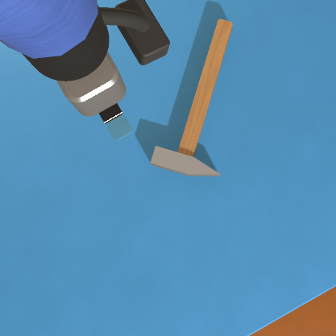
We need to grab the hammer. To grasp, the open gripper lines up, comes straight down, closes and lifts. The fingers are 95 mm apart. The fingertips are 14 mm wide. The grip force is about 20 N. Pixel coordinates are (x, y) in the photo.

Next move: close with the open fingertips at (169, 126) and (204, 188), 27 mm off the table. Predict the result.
The fingers miss it, and close on air.
